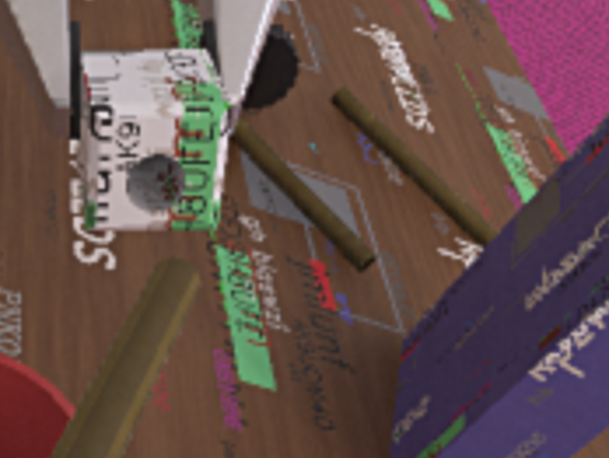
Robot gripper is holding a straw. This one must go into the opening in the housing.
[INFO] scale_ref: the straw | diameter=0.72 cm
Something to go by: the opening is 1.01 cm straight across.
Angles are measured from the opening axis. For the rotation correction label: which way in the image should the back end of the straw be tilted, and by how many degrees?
Right, 19°
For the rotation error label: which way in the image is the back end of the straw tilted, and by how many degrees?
Left, 19°
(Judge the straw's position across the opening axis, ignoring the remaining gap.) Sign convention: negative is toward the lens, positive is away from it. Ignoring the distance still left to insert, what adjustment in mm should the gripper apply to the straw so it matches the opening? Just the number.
1.0
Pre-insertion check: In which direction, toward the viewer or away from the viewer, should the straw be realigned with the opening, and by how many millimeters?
Away from the viewer, 1.0 mm
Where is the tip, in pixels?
[175, 281]
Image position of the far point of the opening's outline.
[163, 210]
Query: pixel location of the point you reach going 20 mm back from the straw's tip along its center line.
[139, 352]
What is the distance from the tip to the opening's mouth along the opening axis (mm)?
36.7
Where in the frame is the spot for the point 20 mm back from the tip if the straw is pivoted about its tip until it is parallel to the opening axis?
[194, 355]
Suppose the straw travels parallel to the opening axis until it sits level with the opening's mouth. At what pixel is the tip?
[147, 180]
